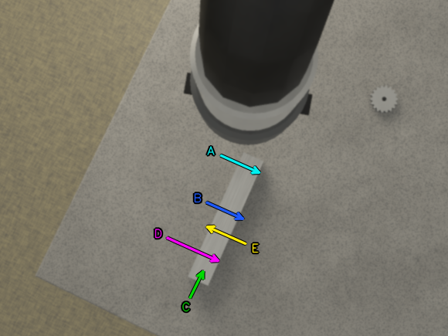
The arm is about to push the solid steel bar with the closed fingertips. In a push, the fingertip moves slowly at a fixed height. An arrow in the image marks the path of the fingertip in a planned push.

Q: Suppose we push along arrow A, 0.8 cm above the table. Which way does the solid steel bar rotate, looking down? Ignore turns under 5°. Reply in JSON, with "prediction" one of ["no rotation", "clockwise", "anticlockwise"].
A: {"prediction": "clockwise"}
